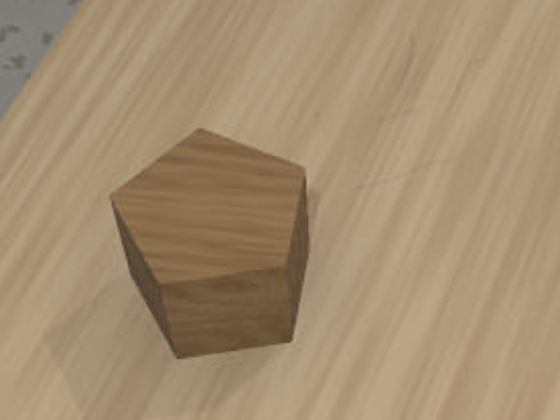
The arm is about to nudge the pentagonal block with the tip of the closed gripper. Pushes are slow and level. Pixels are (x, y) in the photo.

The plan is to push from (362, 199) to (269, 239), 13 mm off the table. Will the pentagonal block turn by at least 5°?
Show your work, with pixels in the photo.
In the photo, it goes mostly left.
The center of mass is at (218, 247). Projected to the push's height, it's at (220, 261).
The push's line passes through the center of mass.
Pushing left, through the center of mass, slides it with almost no turn.
Answer: No
